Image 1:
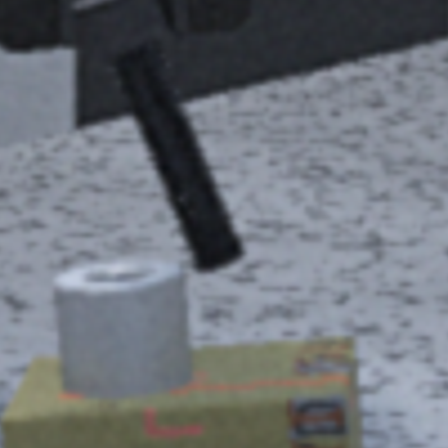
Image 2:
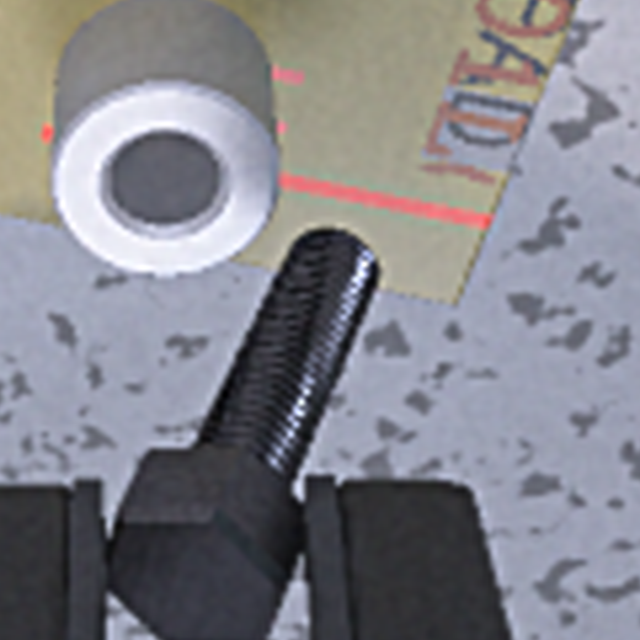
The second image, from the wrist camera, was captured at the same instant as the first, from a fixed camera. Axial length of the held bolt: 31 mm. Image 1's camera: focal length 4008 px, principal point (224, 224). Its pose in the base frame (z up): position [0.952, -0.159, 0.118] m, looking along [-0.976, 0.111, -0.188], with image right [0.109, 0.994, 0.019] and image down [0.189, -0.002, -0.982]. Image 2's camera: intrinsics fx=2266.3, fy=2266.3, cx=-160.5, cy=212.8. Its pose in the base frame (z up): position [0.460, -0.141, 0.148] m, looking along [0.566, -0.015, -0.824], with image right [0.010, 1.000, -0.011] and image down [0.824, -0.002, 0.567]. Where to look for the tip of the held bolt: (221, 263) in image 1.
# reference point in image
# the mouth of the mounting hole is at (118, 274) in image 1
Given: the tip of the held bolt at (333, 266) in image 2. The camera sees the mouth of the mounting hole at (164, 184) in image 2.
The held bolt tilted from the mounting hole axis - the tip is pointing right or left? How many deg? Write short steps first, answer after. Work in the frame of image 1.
Tip at (221, 263)
20 mm back along its center line: (149, 89)
If it were straight, that would be at (206, 75)
The difference has a component of 57.6 px left
At about 9.61 px/mm, that's 57.6 / 9.61 = 6.0 mm
Its rear end leans asin(6.0 / 20) = 17° that way, so its tip points right
So: Right, 17°

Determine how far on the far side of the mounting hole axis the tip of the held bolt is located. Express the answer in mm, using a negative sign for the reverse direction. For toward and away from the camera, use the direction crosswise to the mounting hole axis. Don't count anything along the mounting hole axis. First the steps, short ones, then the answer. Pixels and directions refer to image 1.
Image 1: tip at (221, 263), mounting hole at (118, 274)
Image 2: tip at (333, 266), mounting hole at (164, 184)
Let g be the gap along the axis, d the offset away from image 1's camera, and s the offset to the right in image 1
s ≈ 10.9 mm
In image 1 it looks 0.2 mm out along the axis: 0.98 g + 0.19 d = 0.2
In image 2 it looks 5.2 mm out along the axis: 0.54 g - 0.83 d + 0.14 s = 5.2
Solving: g = 0.9 mm, d = -3.8 mm
So: -3.8
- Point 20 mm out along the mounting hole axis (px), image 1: (102, 88)
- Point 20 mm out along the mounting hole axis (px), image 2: (167, 385)
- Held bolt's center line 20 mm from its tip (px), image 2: (246, 458)
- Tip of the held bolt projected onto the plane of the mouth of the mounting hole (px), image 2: (332, 257)
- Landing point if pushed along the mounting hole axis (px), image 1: (222, 272)
